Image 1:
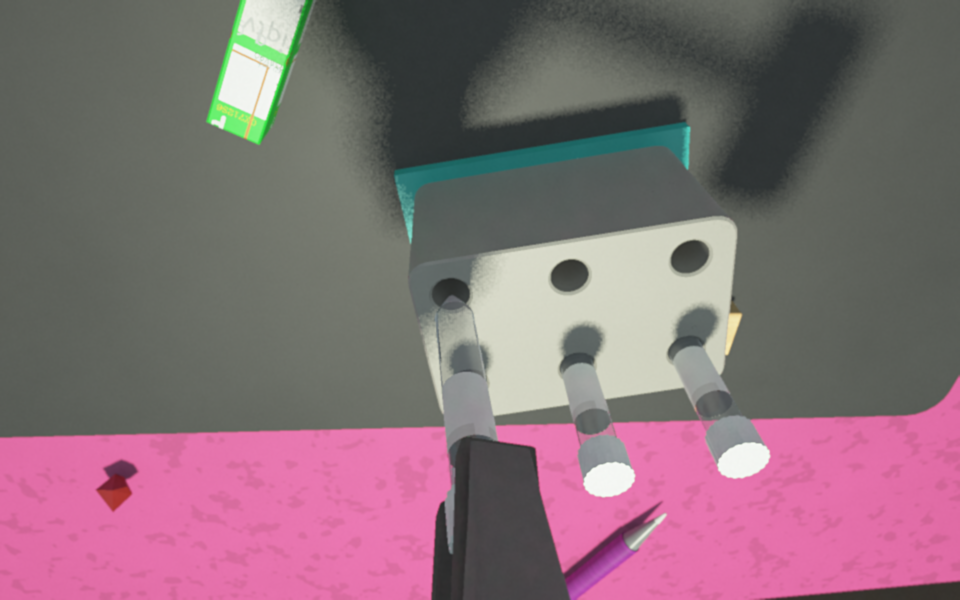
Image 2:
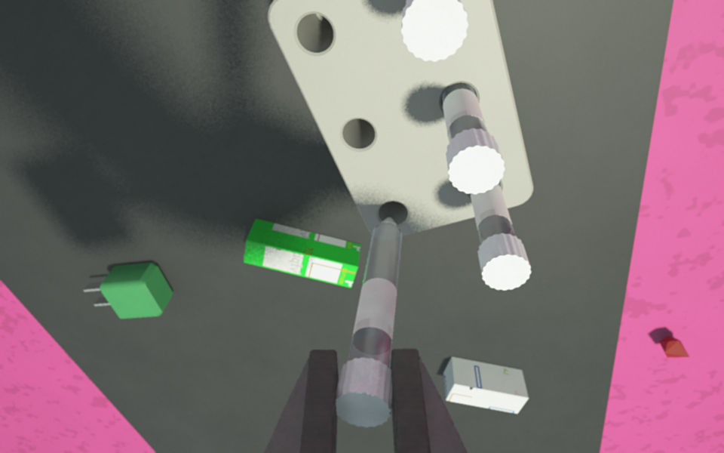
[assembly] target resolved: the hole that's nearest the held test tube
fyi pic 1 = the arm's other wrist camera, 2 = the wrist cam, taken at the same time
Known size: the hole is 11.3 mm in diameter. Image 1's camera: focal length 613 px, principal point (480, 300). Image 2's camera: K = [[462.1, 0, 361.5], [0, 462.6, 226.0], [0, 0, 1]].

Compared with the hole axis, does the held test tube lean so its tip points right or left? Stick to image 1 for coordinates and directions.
Left
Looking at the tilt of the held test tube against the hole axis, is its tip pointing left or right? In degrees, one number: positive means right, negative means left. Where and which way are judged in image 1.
-3
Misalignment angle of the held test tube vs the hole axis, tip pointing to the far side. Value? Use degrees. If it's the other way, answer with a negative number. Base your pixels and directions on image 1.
2
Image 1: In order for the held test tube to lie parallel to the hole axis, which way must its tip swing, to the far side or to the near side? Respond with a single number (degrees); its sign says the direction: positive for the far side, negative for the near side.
-2
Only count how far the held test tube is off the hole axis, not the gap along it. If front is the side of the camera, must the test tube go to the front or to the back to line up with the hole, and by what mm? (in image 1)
To the back, 1.3 mm.
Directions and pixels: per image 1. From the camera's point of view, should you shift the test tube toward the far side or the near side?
The far side
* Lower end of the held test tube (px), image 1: (452, 299)
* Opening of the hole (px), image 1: (451, 295)
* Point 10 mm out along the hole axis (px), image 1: (451, 315)
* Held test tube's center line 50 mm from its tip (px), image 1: (469, 420)
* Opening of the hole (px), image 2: (393, 214)
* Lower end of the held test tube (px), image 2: (389, 220)
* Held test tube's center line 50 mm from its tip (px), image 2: (375, 315)
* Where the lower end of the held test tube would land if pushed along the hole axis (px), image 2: (389, 214)
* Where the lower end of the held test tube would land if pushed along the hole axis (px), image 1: (451, 292)
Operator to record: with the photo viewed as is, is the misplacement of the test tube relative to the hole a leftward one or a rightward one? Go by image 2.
Leftward
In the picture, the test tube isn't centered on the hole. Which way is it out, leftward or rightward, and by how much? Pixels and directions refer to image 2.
Leftward, 1.3 mm
